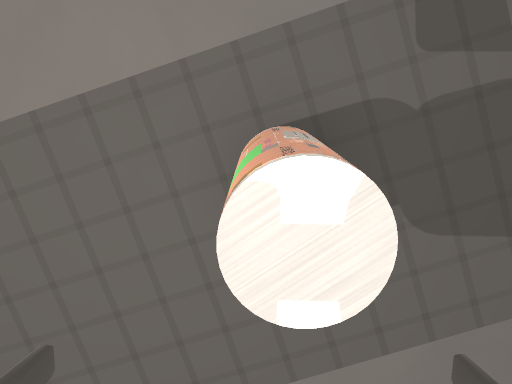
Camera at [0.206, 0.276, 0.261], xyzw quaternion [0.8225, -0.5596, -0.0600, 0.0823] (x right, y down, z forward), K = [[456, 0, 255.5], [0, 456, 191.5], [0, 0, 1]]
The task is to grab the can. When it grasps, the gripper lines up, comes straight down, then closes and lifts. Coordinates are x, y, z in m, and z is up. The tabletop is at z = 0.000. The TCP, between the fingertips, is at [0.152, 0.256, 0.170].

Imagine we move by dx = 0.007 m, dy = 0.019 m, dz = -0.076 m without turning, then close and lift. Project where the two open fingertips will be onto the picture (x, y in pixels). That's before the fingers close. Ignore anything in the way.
[98, 212] and [331, 217]

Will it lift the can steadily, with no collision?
No
